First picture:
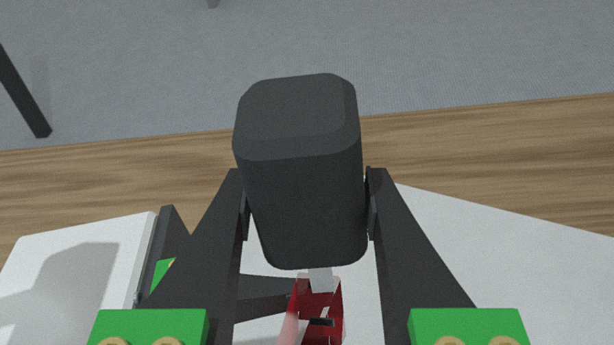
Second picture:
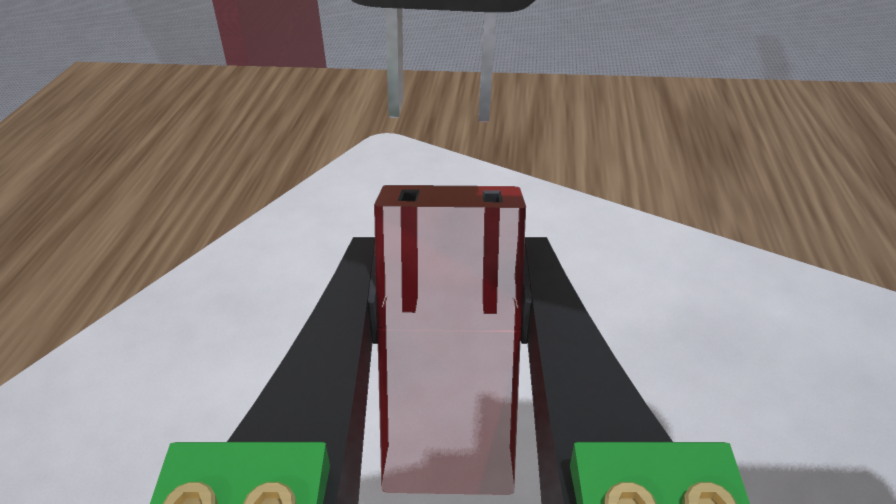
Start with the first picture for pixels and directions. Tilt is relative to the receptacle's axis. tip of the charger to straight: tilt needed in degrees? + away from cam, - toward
-8°
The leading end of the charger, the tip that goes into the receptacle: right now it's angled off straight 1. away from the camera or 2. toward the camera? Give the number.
1
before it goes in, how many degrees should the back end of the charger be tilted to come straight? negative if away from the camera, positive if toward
-8°
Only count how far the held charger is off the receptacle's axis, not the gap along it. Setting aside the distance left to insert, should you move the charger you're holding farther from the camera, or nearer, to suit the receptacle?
Nearer
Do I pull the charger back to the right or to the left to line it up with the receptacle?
right
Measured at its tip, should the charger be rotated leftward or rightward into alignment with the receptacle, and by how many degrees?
Leftward, 17°
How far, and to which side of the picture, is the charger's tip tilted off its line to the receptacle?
17° to the right
